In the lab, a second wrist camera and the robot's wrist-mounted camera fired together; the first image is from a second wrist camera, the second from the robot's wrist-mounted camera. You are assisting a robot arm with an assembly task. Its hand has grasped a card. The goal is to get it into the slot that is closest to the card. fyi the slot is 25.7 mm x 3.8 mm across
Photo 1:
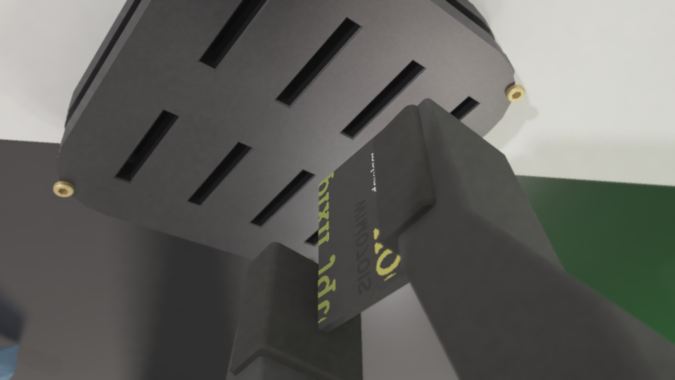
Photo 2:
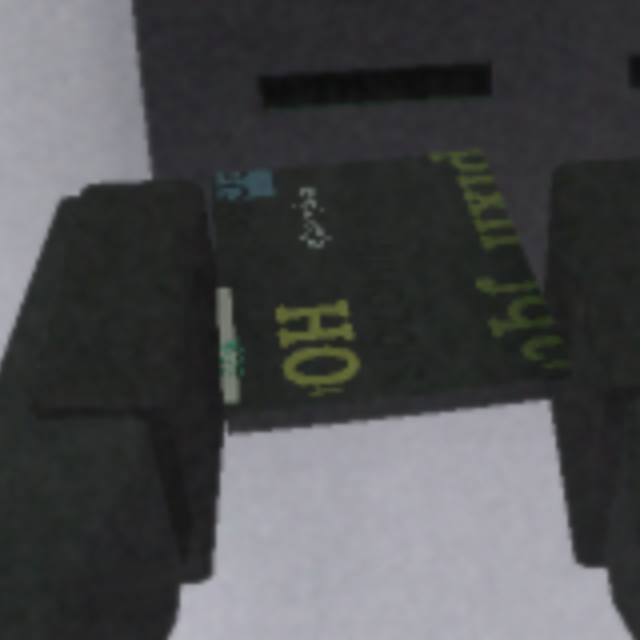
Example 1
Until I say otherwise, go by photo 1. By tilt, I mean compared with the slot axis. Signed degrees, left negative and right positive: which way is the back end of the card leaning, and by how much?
-7°
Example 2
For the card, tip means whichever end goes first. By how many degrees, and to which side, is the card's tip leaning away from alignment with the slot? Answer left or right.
7 degrees, right
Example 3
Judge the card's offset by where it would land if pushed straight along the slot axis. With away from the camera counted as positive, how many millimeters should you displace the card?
0.9 mm
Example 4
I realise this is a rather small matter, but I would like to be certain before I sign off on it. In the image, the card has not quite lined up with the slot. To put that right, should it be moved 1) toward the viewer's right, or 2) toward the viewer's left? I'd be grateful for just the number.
2
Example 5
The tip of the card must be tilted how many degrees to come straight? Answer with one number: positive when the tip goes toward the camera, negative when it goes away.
+3°
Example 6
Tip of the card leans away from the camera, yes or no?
Yes
